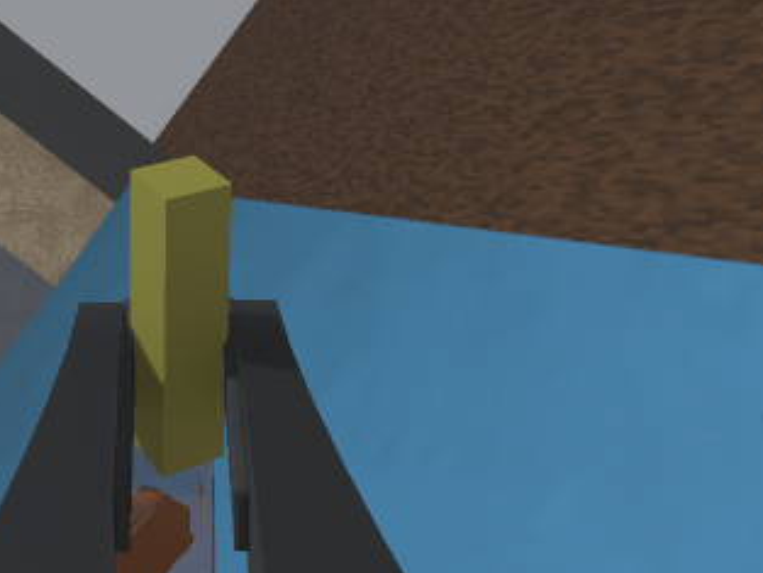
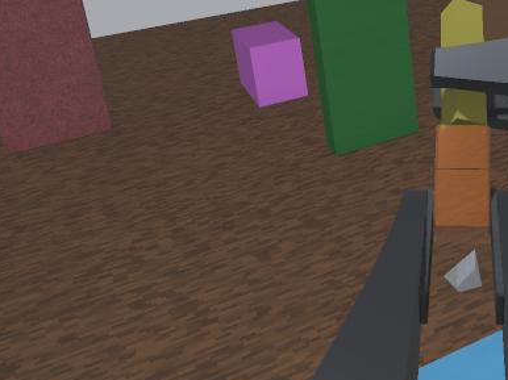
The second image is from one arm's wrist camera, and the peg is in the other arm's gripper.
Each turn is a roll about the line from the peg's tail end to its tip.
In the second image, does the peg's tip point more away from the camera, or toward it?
toward

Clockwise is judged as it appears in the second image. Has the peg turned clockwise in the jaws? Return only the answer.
yes

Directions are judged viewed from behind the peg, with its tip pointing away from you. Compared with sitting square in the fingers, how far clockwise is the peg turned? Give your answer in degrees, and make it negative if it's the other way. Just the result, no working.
-29

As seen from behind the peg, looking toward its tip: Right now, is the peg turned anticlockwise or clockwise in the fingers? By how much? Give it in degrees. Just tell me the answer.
anticlockwise, 29°

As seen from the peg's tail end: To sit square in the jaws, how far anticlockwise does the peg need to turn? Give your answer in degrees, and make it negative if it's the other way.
-29
